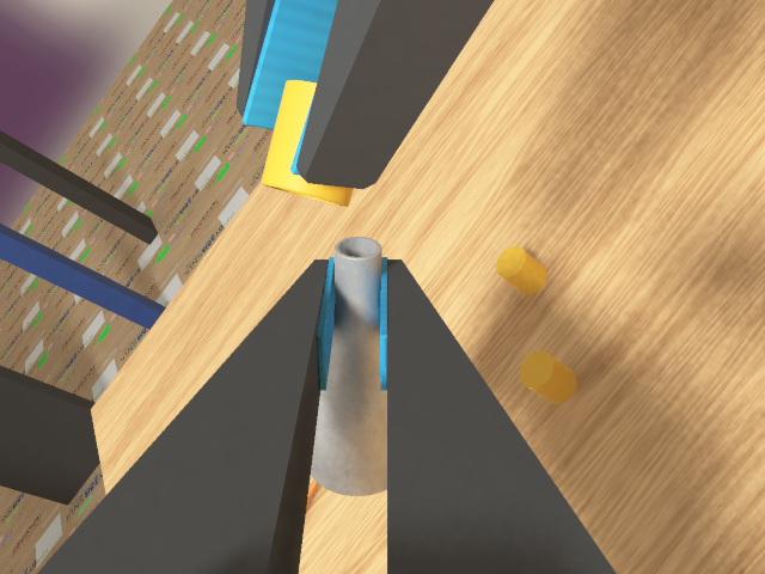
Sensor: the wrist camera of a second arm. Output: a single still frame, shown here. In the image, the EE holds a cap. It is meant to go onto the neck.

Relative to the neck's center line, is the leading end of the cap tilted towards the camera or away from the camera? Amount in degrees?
Towards, 27°
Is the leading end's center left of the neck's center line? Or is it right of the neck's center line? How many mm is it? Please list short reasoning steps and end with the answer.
Leading end at (304, 195), neck at (357, 247)
Gap along the axis ≈ 28.0 mm
Pushed straight on, it lands at (310, 322)
Its miss has a component of 48.9 px left
Scale that way ≈ 4.53 px/mm
Offset = 48.9 / 4.53 = 10.8 mm
=> Left, 10.8 mm
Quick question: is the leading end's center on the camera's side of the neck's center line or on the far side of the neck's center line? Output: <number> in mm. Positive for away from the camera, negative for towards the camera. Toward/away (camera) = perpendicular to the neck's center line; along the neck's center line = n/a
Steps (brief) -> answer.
Leading end at (304, 195), neck at (357, 247)
Gap along the axis ≈ 28.0 mm
Pushed straight on, it lands at (310, 322)
Its miss has a component of 73.4 px towards the camera
Scale that way ≈ 2.37 px/mm
Offset = 73.4 / 2.37 = 31.0 mm
=> -31.0
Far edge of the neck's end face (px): (357, 236)
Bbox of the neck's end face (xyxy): [334, 236, 381, 259]
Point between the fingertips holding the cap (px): (300, 152)
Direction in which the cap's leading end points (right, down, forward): [-0.25, 0.97, 0.05]
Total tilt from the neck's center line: 31°
